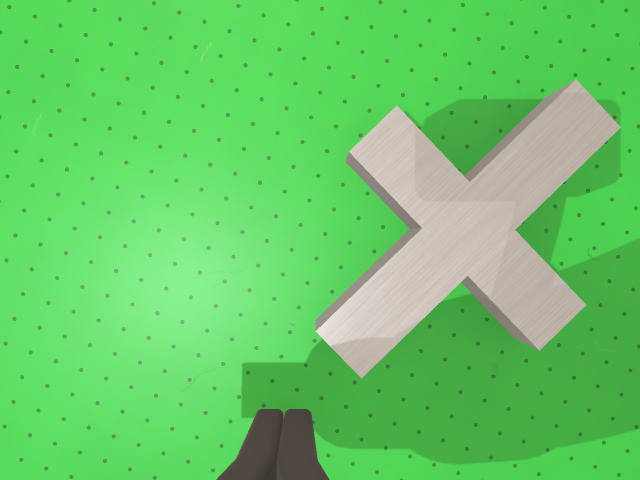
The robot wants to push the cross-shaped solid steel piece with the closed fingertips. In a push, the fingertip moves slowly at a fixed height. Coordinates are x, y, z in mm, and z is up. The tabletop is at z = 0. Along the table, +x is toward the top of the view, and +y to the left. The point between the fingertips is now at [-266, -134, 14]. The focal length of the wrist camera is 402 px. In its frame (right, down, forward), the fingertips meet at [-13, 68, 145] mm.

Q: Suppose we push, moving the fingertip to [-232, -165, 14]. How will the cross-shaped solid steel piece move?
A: It slides along with almost no turn.

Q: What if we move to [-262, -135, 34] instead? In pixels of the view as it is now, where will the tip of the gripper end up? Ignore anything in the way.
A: [282, 446]
